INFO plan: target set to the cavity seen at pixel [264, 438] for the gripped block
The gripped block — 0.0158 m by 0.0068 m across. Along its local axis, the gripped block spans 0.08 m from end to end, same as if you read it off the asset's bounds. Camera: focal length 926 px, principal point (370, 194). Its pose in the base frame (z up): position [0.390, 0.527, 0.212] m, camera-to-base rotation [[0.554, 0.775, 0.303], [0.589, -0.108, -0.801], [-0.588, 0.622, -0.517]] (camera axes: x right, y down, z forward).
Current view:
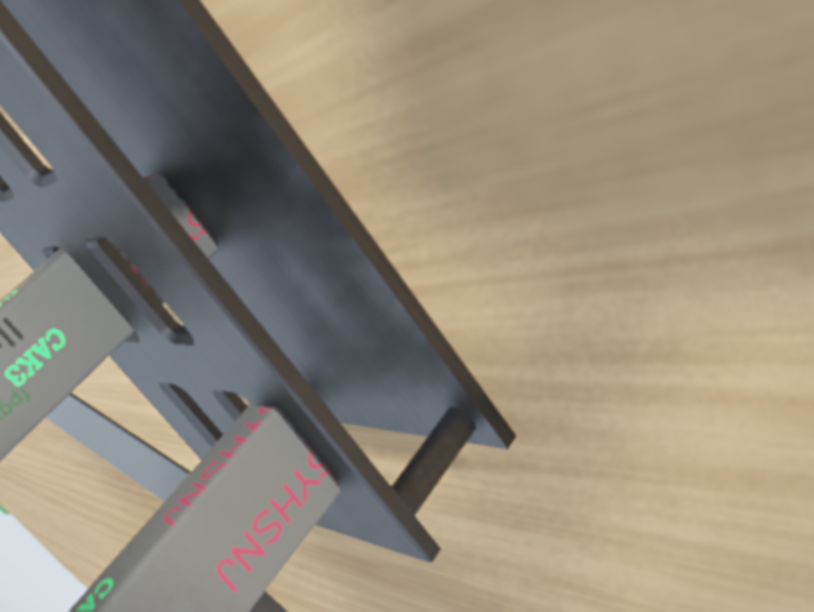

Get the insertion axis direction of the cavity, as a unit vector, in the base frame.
[0.00, 0.00, -1.00]
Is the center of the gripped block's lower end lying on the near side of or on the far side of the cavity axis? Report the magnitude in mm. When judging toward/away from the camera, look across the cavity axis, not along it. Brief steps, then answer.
Tip at (298, 444), cavity at (264, 438)
Gap along the axis ≈ 0.1 mm
Pushed straight in, it lands at (299, 443)
Its miss has a component of 19.6 px to the near side
Scale that way ≈ 2.14 px/mm
Offset = 19.6 / 2.14 = 9.2 mm
=> Near side, 9.2 mm
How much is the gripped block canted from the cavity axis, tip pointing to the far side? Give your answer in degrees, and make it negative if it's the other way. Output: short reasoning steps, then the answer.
Tip at (298, 444)
20 mm back along its center line: (194, 570)
If it were straight, that would be at (194, 570)
The difference has a component of 0.0 px to the far side
At about 1.25 px/mm, that's 0.0 / 1.25 = 0.0 mm
Its tail end leans asin(0.0 / 20) = 0° that way
=> 0
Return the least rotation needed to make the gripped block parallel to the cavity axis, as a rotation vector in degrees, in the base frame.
[0, 0, 0]
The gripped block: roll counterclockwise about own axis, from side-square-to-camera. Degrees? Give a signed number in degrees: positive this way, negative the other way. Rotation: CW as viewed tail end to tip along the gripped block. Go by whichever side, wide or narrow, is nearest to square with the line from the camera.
-30
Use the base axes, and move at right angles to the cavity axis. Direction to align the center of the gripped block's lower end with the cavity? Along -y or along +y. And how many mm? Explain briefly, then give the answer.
Move right ≈ -4.1 mm, along [0.89, 0.46, 0.00]
Move to the far side ≈ 9.1 mm, along [0.46, -0.89, 0.00]
y: -4.1 × 0.46 + 9.1 × -0.89 = -10.0 mm
=> -y, 10.0 mm
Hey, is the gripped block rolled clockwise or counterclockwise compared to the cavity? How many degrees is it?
Clockwise, 1 degree
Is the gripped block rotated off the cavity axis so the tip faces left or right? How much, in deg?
0 degrees
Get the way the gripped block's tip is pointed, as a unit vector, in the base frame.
[0.00, 0.00, -1.00]
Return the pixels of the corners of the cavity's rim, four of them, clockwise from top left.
(214, 394), (241, 398), (313, 483), (284, 476)
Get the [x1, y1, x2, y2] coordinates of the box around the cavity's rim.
[214, 394, 313, 483]
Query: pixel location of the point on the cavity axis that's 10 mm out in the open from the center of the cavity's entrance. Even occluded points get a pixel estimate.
(216, 495)
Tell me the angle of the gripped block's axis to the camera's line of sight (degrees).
73 degrees
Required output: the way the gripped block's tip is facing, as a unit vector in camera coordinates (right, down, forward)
[0.59, -0.62, 0.52]
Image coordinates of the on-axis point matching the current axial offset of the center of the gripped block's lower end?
(263, 439)
